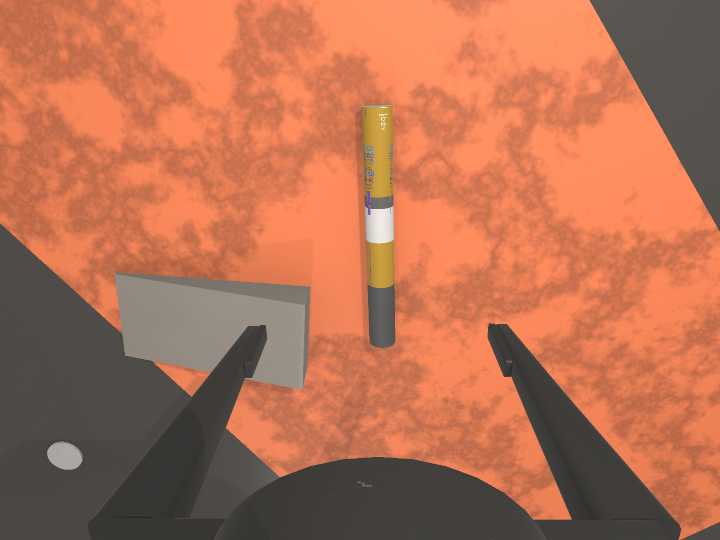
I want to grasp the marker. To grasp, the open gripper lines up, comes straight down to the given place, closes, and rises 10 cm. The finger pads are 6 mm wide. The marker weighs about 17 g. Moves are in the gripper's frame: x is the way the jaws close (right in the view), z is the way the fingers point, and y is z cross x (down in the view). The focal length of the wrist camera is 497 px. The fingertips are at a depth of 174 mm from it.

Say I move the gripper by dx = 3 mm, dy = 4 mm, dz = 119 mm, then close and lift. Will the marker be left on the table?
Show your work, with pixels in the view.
Open fingertips: (314, 235) and (448, 233)
Their height above the table: 7 mm
Way in: clear.
The fingers overlap it by 9 mm from their tips.
Width at the pads: 15 mm
Once gripped, the pads press on it head-on.
Weight: about 17 g
Center of mass: (379, 235), 0 mm horizontally from the middle of where it's gripped
The pads can hold that.
Answer: No.

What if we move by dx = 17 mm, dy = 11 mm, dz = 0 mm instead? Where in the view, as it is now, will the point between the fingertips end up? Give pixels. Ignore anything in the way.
(425, 358)

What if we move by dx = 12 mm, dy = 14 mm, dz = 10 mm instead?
(407, 349)

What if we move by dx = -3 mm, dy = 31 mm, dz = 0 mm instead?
(369, 404)

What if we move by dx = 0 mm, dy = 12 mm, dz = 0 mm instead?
(376, 359)
